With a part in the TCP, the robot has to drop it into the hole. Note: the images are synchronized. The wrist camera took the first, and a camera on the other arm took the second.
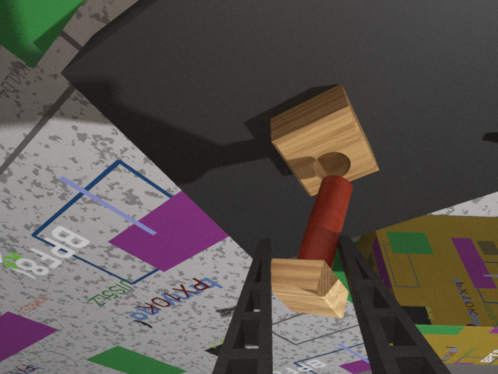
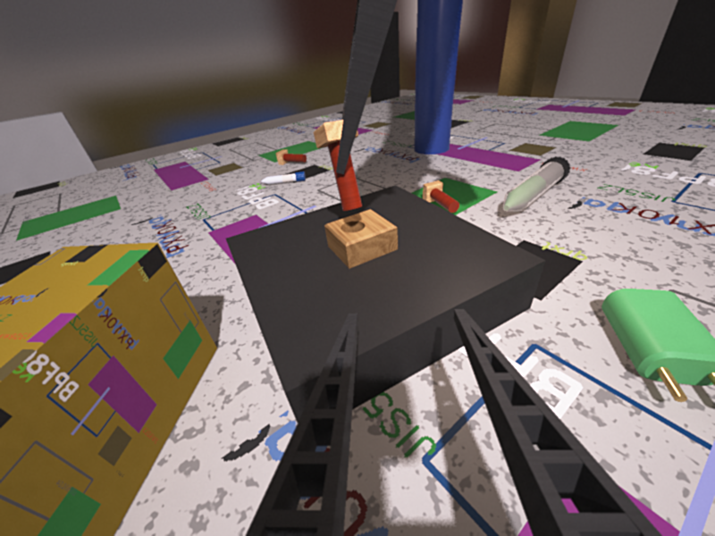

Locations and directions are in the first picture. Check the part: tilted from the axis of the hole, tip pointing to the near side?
yes
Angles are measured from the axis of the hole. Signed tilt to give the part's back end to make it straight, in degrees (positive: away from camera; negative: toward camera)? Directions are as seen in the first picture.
-2°
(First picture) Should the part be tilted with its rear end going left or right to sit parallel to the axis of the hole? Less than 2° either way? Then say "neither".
right
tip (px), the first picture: (336, 185)
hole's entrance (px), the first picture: (331, 166)
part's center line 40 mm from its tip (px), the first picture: (308, 282)
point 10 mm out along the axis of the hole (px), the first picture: (335, 183)
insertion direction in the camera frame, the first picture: [0.02, -0.70, 0.71]
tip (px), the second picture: (352, 208)
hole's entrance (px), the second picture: (352, 226)
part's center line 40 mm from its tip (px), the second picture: (336, 137)
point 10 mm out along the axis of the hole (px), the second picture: (351, 211)
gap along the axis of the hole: 12.2 mm
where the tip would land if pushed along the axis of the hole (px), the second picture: (354, 226)
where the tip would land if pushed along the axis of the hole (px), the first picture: (331, 164)
